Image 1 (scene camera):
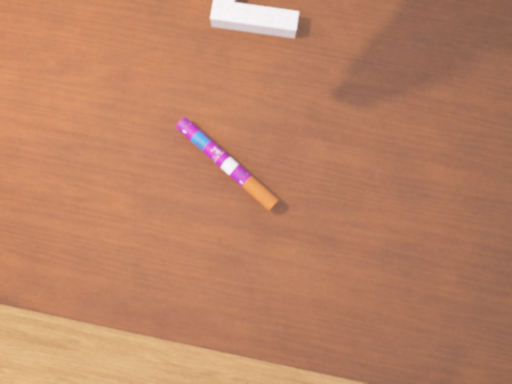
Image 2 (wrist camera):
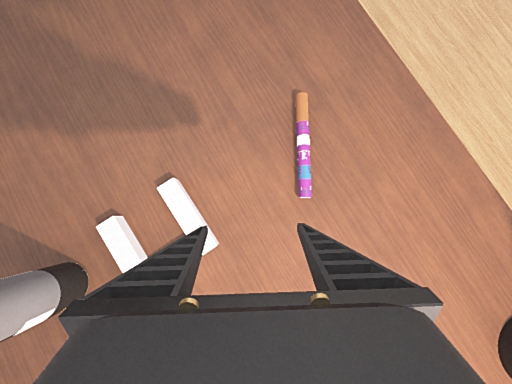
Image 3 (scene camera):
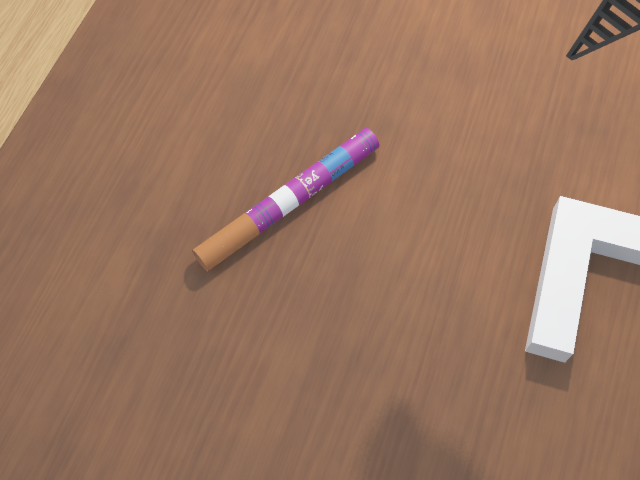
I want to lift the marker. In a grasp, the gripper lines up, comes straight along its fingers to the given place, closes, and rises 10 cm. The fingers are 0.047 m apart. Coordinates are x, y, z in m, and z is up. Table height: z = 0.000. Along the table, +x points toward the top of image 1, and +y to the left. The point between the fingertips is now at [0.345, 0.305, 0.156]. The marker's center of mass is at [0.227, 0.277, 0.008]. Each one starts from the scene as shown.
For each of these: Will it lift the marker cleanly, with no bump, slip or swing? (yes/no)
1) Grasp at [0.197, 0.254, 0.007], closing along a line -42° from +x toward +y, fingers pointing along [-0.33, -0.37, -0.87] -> yes
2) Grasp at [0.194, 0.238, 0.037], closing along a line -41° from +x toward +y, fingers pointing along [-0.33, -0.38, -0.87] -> no
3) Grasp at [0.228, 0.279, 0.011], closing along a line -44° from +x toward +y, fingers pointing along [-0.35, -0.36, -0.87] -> yes
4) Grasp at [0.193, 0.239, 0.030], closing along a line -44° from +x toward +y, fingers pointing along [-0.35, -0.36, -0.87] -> no
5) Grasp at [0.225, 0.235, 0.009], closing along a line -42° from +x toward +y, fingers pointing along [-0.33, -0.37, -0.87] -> no
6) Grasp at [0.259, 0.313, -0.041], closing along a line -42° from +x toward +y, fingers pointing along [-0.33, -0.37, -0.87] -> no
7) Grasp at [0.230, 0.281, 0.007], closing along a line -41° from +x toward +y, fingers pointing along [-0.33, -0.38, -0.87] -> yes
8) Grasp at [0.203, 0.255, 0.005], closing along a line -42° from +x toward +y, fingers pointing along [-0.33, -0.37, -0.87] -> yes
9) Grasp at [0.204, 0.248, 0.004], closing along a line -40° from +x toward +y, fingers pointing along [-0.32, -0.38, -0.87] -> yes
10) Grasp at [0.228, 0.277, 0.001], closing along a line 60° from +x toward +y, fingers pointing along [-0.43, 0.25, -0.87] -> no
